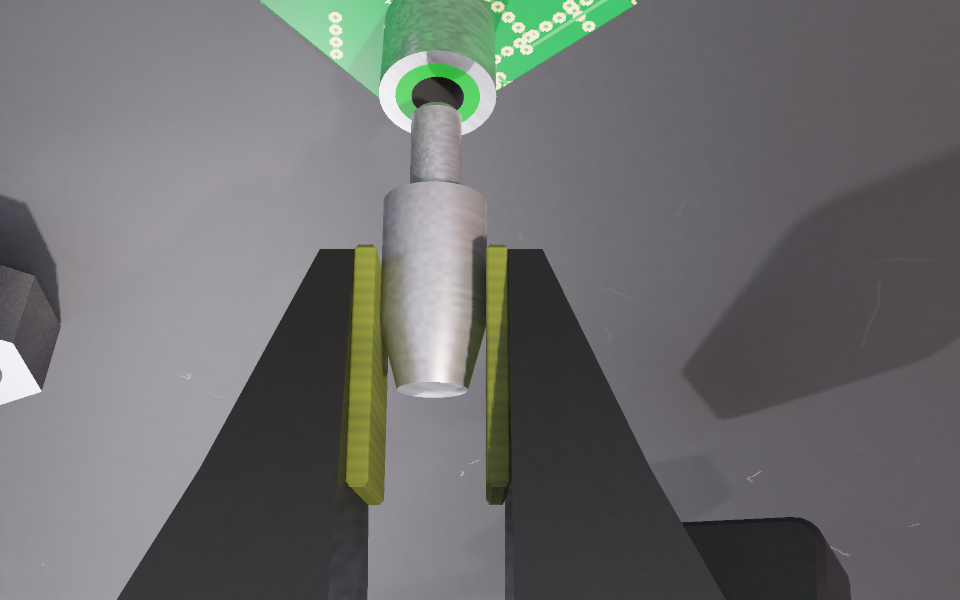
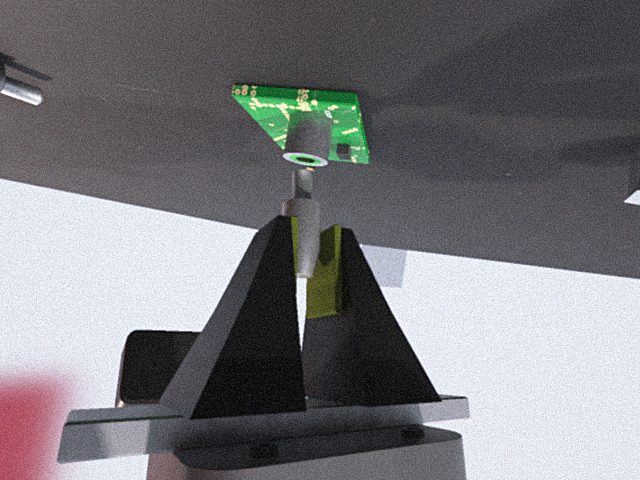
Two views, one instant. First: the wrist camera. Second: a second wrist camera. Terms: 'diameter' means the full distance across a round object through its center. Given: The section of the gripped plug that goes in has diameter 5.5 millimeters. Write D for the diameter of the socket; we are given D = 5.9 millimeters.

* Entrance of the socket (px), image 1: (437, 96)
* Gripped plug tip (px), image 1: (436, 110)
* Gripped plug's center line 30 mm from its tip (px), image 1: (432, 377)
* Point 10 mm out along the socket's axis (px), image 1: (435, 161)
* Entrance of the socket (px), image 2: (305, 159)
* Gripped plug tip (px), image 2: (302, 171)
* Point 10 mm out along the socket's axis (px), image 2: (299, 193)
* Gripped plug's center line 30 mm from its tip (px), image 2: (300, 271)
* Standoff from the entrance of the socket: 3.4 mm
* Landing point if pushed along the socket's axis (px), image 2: (303, 160)
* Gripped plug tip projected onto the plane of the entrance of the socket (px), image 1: (437, 89)

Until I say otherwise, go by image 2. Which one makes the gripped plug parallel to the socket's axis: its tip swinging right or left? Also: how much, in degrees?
Right, 7 degrees

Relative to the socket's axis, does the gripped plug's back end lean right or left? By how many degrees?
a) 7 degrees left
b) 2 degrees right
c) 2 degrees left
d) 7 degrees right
d

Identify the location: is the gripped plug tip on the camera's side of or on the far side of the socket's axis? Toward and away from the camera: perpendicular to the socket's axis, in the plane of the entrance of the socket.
Far side

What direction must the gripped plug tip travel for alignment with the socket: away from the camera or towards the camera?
Towards

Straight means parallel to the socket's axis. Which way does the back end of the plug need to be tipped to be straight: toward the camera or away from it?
The back end needs to be tipped away from the camera.

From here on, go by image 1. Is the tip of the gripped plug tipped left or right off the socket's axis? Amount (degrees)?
Left, 1 degree

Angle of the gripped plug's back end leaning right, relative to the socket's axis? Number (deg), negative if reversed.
+1
